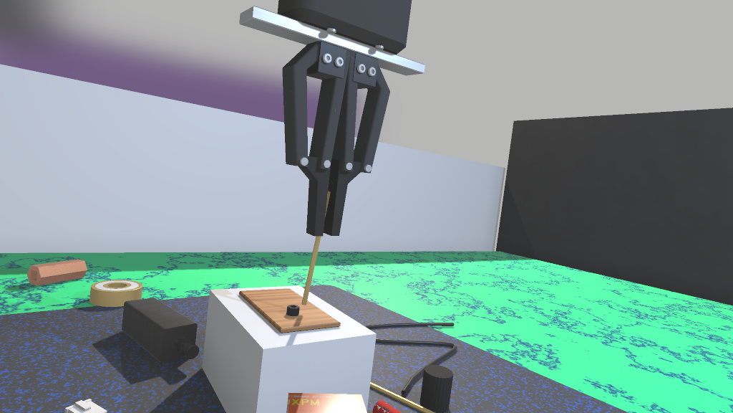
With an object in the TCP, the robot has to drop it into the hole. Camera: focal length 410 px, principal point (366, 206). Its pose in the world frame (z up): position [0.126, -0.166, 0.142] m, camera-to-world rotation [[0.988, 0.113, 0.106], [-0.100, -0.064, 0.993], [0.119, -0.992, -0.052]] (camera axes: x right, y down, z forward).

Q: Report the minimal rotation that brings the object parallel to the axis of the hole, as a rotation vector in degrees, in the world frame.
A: [4, -6, 0]

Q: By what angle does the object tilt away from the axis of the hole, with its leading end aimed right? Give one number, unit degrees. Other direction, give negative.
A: -6

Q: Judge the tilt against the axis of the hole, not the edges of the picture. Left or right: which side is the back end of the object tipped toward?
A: Right

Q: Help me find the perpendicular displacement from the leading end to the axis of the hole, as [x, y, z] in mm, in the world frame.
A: [-6.0, -4.7, 0.0]

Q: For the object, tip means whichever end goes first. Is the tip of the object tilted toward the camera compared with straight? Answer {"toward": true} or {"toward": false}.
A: {"toward": true}

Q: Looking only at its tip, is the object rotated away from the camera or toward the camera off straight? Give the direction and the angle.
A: Toward the camera, 3°

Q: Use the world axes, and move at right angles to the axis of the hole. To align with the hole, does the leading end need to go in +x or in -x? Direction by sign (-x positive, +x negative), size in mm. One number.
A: +6.0

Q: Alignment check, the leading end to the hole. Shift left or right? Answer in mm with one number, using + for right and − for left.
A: -6.1

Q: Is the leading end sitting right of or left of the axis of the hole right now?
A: right

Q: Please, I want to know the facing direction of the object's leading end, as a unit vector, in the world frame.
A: [-0.10, -0.06, -0.99]

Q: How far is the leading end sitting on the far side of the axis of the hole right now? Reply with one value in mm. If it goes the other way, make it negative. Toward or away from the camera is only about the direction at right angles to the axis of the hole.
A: +4.5

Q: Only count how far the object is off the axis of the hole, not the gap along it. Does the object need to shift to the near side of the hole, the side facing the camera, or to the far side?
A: near

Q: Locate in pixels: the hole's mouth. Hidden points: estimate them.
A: (293, 306)

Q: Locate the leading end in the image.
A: (303, 304)

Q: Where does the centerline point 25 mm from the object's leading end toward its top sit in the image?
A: (312, 264)

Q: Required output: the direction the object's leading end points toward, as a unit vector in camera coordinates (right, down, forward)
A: [-0.21, 0.98, -0.02]

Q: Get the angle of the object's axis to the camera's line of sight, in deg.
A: 76

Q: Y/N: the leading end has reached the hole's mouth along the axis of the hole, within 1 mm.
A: yes

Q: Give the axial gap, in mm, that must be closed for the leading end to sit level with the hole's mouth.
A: 0.3 mm

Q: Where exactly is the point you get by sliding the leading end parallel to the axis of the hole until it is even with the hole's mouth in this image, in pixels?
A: (303, 305)
